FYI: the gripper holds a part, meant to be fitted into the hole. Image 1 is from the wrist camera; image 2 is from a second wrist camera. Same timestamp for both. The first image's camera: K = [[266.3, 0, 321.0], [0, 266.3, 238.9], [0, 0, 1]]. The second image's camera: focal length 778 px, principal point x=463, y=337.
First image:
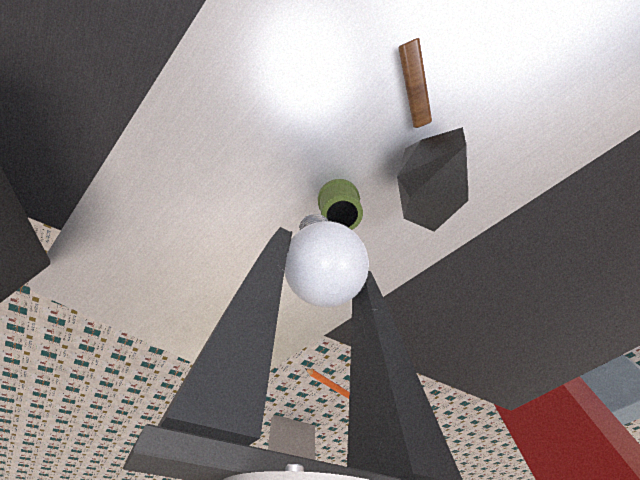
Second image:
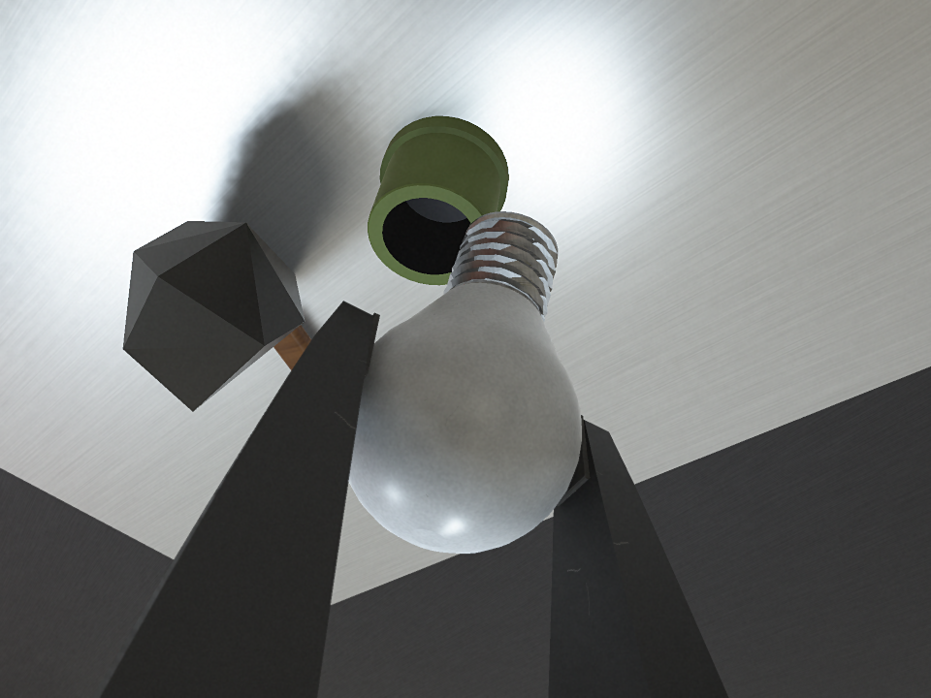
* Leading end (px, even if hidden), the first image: x=314, y=227
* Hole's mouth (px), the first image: x=342, y=215
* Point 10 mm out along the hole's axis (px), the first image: x=343, y=221
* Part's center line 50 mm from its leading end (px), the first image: x=324, y=257
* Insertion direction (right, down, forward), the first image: [-0.04, -0.54, 0.84]
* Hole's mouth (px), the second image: x=428, y=237
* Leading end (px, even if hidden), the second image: x=511, y=245
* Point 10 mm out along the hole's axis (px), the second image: x=423, y=260
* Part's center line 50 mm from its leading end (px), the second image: x=467, y=400
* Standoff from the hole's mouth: 9 mm
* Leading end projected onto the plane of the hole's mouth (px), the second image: x=514, y=225
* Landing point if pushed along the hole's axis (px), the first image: x=314, y=222

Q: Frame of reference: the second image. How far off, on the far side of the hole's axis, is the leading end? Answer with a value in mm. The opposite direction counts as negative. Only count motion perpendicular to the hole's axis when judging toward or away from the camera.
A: -10

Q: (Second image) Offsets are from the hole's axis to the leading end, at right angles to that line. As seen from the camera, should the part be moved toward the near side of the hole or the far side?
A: far

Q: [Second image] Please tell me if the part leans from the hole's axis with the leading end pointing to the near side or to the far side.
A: Near side

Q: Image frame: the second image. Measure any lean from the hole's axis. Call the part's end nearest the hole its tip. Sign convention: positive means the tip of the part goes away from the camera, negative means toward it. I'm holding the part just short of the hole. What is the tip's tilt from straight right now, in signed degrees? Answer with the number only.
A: -8.1

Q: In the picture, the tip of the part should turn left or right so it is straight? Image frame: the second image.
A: left

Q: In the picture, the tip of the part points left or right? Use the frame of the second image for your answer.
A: right

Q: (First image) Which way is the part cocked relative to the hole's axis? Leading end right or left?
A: Left
